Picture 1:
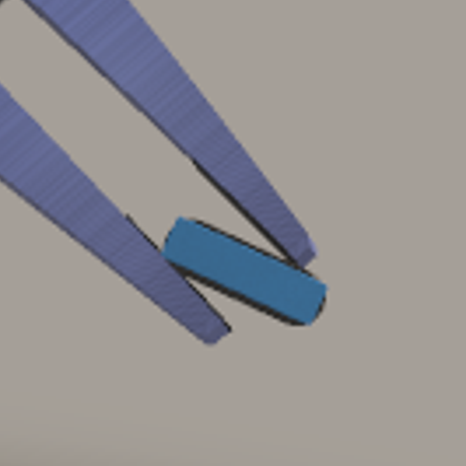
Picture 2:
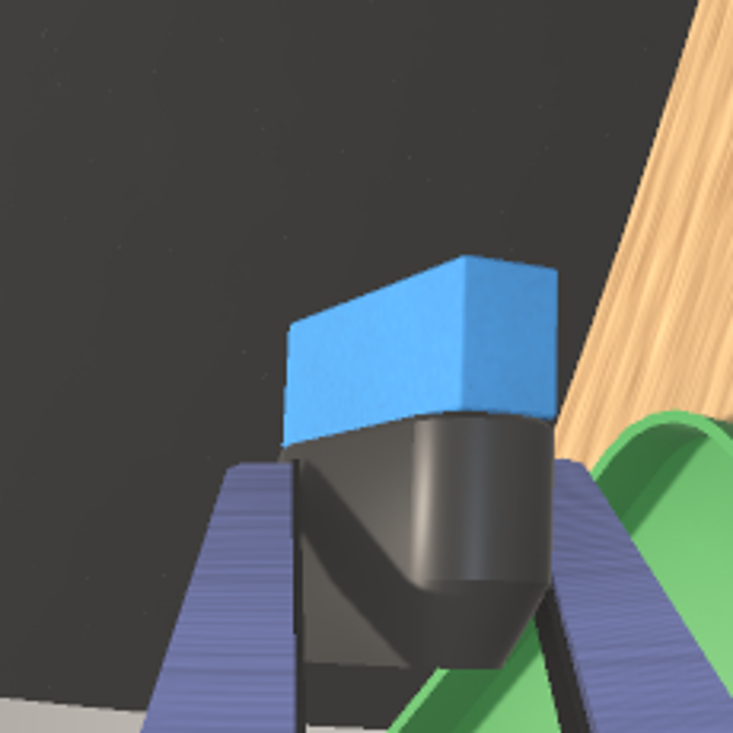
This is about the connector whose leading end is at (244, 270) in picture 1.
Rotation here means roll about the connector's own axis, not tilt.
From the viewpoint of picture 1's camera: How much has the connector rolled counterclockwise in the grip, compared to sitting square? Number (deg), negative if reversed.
24.2
